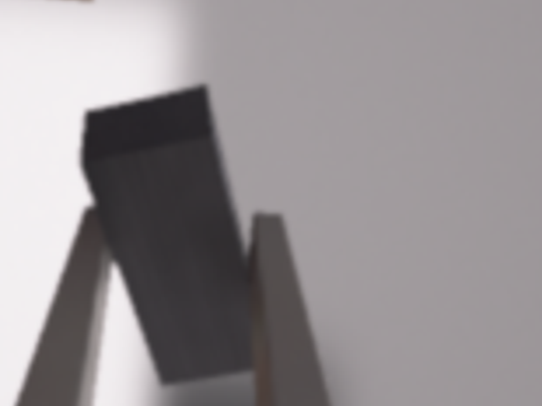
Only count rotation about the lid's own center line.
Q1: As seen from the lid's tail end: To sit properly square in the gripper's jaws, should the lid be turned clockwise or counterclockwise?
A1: clockwise
